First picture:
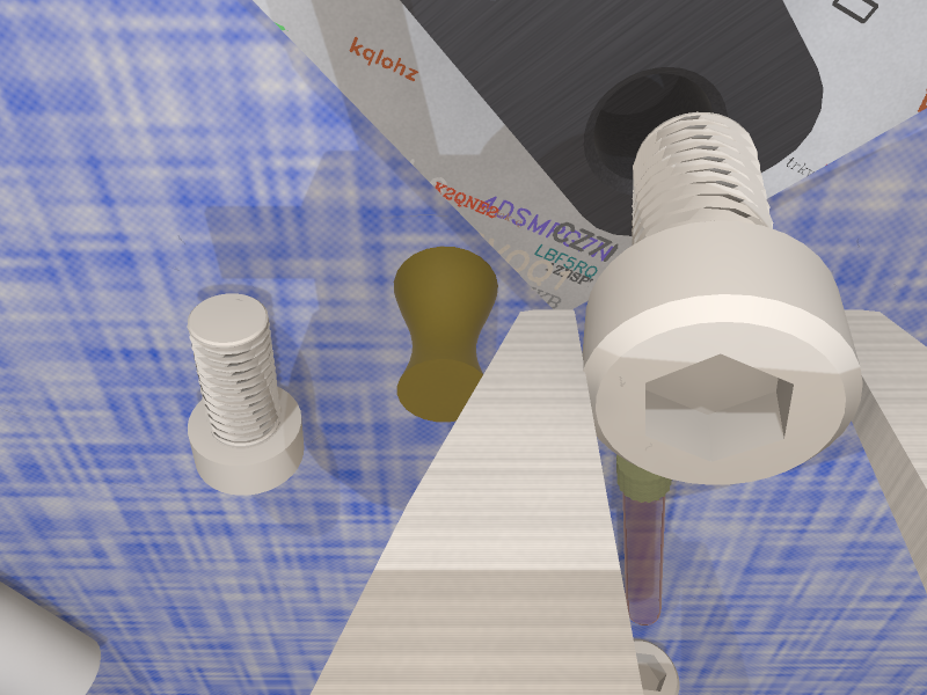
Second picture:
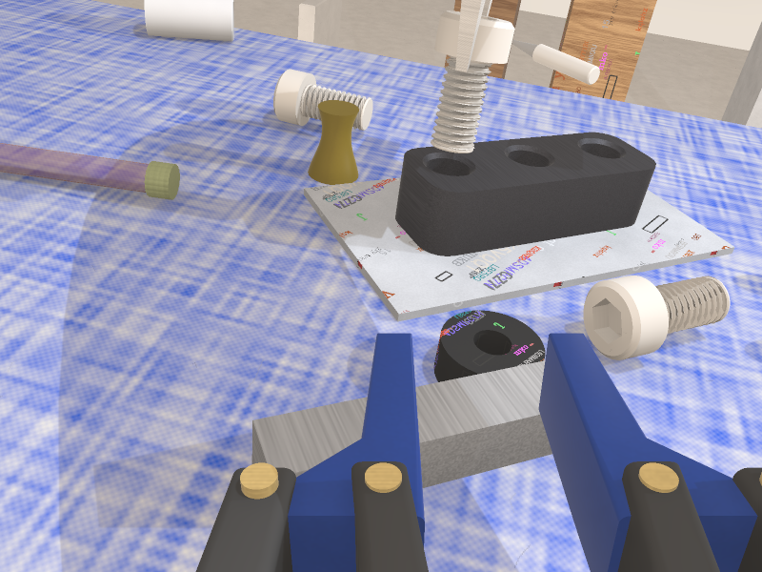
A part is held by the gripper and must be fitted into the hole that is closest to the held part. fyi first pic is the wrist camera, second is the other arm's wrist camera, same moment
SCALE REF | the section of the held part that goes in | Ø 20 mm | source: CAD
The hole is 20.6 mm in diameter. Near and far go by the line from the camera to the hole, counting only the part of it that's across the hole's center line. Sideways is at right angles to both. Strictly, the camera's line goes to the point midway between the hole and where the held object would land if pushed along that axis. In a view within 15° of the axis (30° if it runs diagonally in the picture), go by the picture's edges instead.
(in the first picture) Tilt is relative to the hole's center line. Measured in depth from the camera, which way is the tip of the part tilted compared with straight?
Away from the camera
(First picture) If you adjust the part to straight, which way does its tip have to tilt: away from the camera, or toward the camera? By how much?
Toward the camera, 5 degrees
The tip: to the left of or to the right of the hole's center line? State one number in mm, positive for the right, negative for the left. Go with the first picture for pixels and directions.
4.2
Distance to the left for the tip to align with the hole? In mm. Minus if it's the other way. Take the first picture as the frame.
4.2
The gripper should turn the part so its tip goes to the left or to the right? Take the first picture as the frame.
So the tip goes to the left.
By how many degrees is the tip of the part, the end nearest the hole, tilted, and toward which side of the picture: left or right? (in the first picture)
8° to the right
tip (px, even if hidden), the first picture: (694, 165)
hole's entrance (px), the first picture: (654, 135)
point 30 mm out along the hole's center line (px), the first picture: (691, 238)
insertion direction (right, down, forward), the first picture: [0.00, -0.69, 0.72]
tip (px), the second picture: (451, 147)
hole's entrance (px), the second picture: (449, 163)
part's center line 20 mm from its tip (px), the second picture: (461, 101)
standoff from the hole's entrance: 10.0 mm
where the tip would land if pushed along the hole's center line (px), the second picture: (447, 167)
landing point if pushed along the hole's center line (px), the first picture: (681, 134)
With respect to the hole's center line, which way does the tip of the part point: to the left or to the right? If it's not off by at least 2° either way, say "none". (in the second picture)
none
